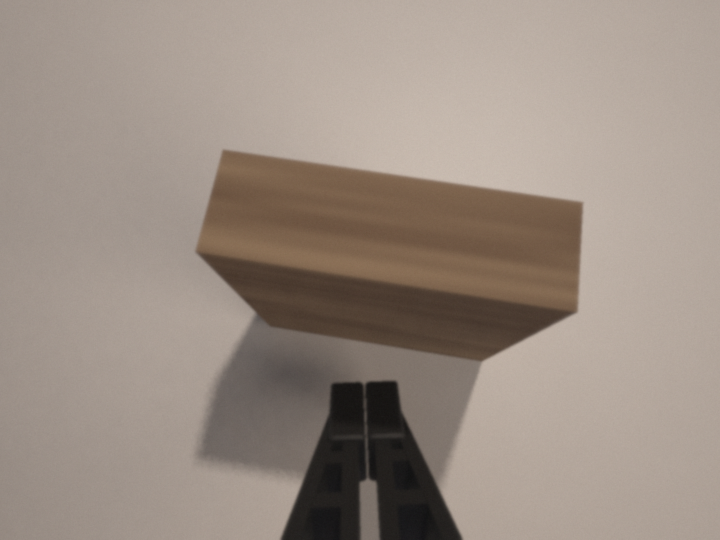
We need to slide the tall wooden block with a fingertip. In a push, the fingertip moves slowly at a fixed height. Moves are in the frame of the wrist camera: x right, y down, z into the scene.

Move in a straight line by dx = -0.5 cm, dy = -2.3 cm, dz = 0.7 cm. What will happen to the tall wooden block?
It slides, and turns clockwise by about 15° (seen from above).

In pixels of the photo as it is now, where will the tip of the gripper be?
(343, 299)

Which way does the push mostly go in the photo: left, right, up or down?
up

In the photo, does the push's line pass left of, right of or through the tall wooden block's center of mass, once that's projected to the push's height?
Left of it
